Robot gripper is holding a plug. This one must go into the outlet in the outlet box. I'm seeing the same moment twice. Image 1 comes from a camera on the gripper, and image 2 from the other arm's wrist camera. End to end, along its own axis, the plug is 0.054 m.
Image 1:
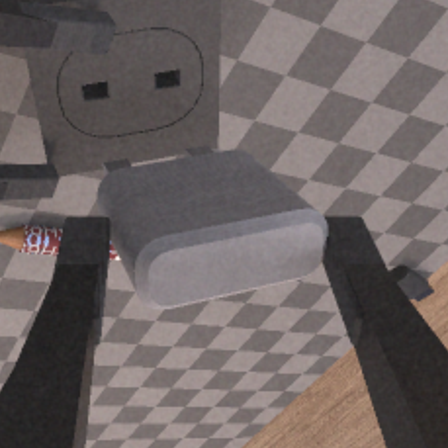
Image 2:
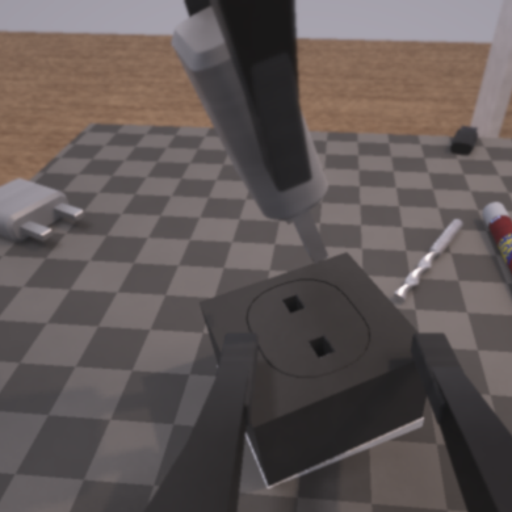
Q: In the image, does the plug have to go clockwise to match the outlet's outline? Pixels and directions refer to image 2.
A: No.
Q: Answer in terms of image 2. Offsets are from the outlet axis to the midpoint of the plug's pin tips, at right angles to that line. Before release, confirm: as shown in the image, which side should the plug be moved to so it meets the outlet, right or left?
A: Left
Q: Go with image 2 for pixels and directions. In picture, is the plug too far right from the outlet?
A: Yes
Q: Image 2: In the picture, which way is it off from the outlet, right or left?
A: right
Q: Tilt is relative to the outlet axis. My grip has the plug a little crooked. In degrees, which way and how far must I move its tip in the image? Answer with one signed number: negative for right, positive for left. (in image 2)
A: 16°
